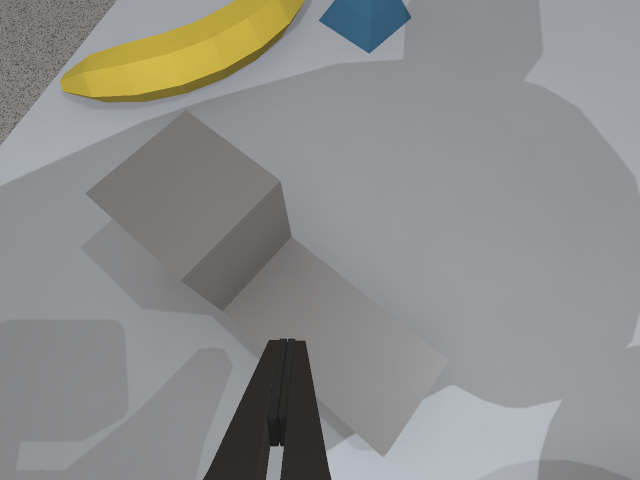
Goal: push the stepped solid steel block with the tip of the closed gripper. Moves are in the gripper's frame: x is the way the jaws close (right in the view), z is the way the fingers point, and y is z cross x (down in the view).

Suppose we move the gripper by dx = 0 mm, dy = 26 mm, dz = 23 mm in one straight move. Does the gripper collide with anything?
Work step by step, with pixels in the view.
Path of the gripper's tip: (288, 351) to (295, 358)
Height above the table: 60 mm to 25 mm
Nothing is in the way.
Answer: No.
